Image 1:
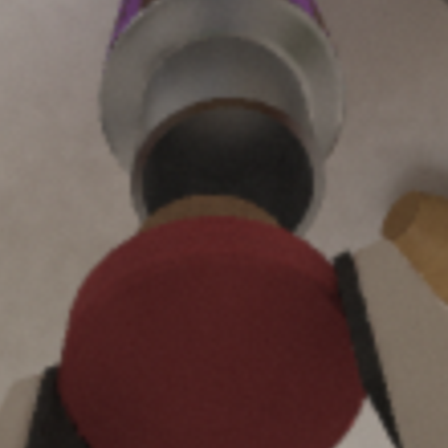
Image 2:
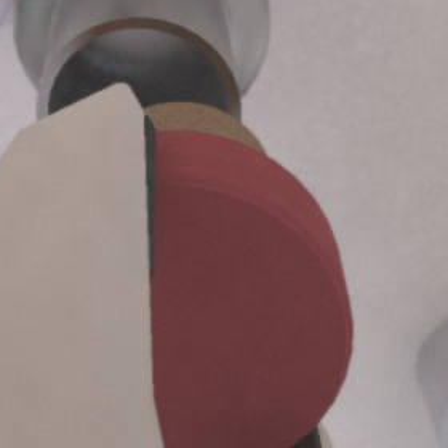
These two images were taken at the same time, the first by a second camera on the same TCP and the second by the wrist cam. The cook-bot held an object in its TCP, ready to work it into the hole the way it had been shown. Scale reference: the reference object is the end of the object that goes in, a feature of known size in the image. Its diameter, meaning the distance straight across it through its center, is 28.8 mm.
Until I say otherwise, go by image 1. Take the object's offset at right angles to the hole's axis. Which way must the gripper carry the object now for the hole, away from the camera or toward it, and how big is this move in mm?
Toward the camera, 6.4 mm.

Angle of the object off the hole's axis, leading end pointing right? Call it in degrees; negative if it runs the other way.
-0.8

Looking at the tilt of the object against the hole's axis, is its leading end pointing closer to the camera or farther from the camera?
Farther

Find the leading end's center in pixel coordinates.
(209, 270)

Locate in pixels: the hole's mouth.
(228, 187)

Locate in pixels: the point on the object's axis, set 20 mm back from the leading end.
(212, 340)

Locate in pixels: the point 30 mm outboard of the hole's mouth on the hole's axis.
(233, 283)

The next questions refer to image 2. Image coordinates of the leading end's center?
(182, 186)

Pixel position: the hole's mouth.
(138, 113)

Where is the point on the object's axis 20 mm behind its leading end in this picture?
(179, 272)

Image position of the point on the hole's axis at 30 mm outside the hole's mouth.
(135, 223)

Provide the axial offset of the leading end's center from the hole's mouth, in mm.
16.2

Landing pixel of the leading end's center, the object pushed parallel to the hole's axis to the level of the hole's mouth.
(179, 131)

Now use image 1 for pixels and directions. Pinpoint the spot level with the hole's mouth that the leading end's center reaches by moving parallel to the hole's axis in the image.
(208, 220)

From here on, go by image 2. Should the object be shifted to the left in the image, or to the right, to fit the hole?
It should be shifted to the left.

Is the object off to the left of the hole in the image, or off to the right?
It's off to the right.
